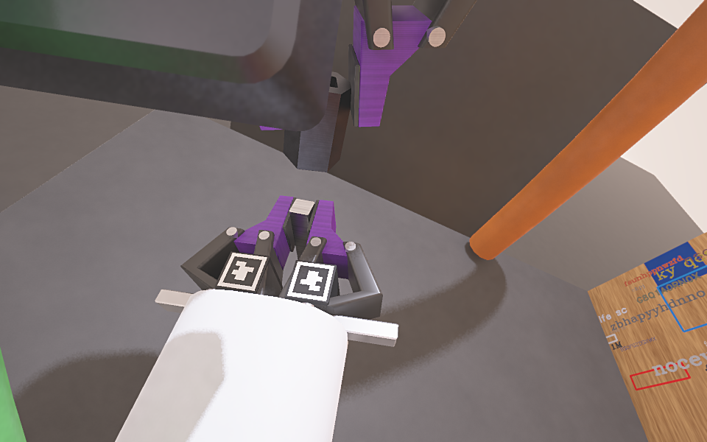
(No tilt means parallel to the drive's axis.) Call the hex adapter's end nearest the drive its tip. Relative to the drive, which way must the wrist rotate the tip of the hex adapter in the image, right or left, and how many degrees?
Right, 11 degrees

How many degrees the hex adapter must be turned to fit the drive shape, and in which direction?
20° clockwise

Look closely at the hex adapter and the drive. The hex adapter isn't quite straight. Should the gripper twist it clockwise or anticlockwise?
clockwise

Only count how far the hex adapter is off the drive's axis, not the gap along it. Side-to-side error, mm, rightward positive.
6.5 mm

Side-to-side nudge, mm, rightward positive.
-6.5 mm

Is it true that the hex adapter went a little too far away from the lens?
No

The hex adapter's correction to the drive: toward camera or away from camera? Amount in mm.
Away from camera, 5.4 mm.
